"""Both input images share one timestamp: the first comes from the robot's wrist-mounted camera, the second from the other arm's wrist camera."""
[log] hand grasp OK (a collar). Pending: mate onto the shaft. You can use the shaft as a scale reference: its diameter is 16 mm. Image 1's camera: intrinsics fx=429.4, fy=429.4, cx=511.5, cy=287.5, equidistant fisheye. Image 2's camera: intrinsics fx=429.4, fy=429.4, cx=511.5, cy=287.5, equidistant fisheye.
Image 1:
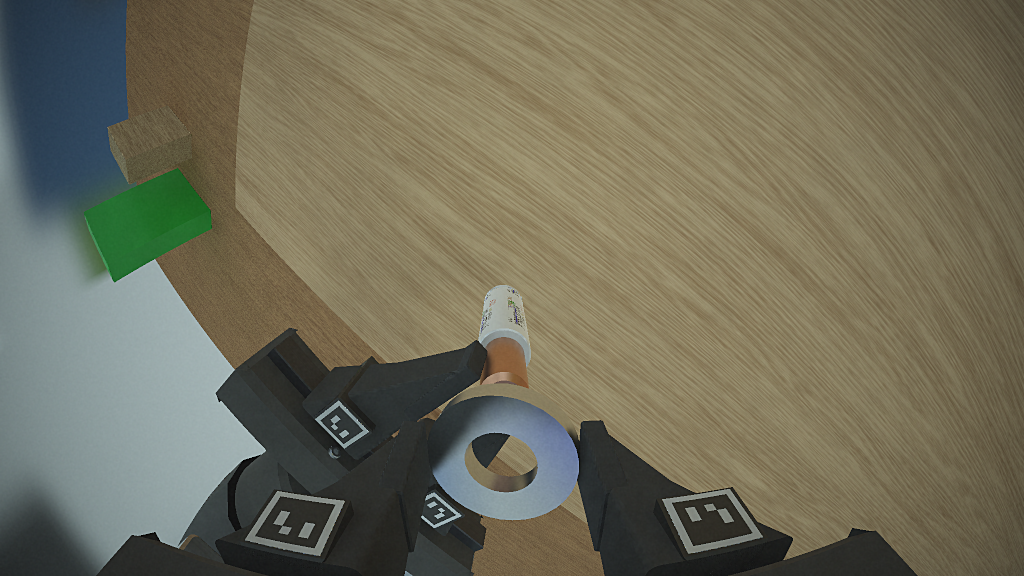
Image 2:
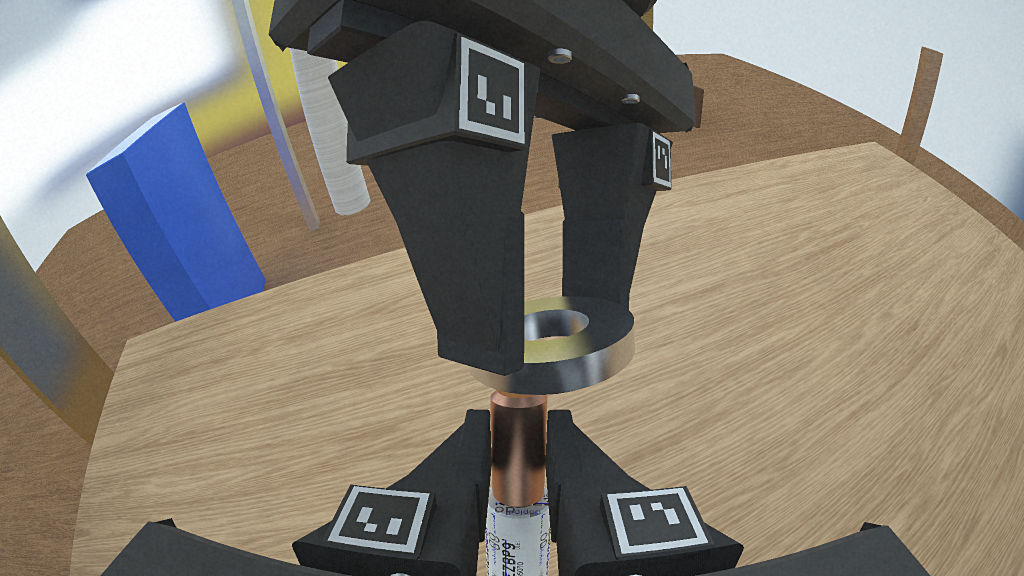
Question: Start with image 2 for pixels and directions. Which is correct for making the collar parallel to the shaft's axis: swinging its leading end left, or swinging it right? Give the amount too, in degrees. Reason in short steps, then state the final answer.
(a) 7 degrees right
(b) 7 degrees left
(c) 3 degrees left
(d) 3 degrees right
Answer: Leading end at (551, 352)
10 mm back along its center line: (547, 316)
If it were straight, that would be at (552, 314)
The difference has a component of 5.0 px left
At about 3.97 px/mm, that's 5.0 / 3.97 = 1.3 mm
Its back end leans asin(1.3 / 10) = 7° that way, so its leading end points right
Answer: b
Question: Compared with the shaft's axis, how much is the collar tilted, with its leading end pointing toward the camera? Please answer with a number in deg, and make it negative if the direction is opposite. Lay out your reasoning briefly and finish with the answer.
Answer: Leading end at (551, 352)
10 mm back along its center line: (547, 316)
If it were straight, that would be at (552, 314)
The difference has a component of 1.2 px toward the camera
At about 0.77 px/mm, that's 1.2 / 0.77 = 1.6 mm
Its back end leans asin(1.6 / 10) = 9° that way, so its leading end points away from the camera
Answer: -9
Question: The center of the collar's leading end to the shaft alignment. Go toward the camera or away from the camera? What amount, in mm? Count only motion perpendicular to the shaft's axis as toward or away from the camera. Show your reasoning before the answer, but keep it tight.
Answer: Image 2: leading end at (551, 352), shaft at (518, 390)
Image 1: leading end at (506, 448), shaft at (504, 397)
Let g be the gap along the axis, d the offset away from image 2's camera, and s the offset to the right in image 2
s ≈ 8.5 mm
In image 2 it looks 9.8 mm out along the axis: 0.93 g + 0.36 d - 0.01 s = 9.8
In image 1 it looks 0.3 mm across the axis (right is positive): 0.8 d + 0.59 s = 0.3
Solving: g = 12.9 mm, d = -5.9 mm
Answer: Away, 5.9 mm
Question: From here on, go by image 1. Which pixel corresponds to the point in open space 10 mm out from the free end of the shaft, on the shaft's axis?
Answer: (504, 413)
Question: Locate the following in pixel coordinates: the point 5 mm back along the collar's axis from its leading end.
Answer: (502, 458)
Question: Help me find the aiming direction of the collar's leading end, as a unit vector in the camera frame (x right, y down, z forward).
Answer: [0.18, -0.21, 0.96]
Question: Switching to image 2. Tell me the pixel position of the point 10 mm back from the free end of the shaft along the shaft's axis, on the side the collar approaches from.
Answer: (519, 356)
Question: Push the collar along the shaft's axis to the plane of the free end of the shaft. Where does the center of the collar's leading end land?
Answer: (550, 398)
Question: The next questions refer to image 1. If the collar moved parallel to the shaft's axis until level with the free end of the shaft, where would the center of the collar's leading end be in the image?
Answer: (505, 426)
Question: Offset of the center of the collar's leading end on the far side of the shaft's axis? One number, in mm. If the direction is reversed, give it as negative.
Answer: 10.4
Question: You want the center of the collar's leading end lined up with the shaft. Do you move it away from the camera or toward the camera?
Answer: Toward
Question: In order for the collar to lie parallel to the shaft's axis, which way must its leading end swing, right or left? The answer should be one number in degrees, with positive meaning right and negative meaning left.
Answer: -12
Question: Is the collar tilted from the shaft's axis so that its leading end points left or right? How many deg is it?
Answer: Right, 12 degrees
